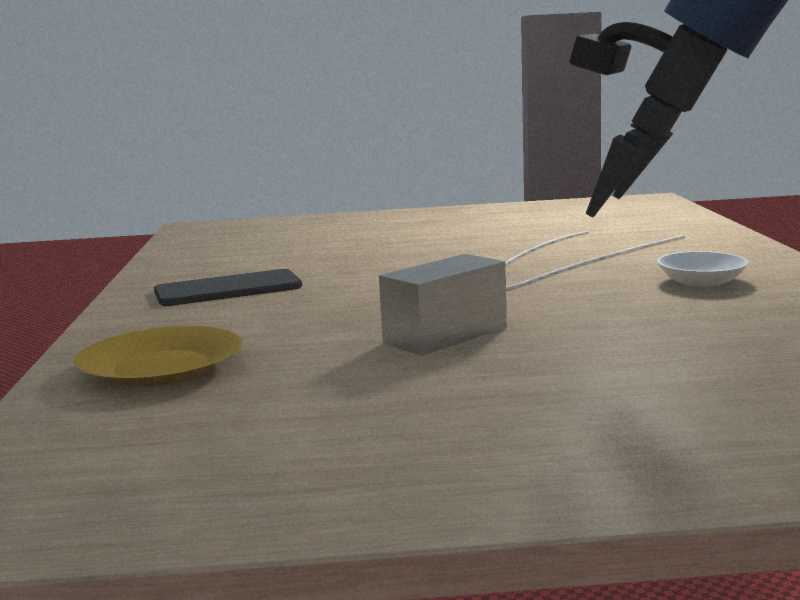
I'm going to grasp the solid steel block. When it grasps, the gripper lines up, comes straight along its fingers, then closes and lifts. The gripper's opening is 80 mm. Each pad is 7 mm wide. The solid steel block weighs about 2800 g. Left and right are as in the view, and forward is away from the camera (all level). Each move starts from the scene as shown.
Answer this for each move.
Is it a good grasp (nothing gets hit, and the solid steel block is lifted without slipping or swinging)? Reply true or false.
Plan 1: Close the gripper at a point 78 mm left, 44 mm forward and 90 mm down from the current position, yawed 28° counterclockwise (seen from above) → false
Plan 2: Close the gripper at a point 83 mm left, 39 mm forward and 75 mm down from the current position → false
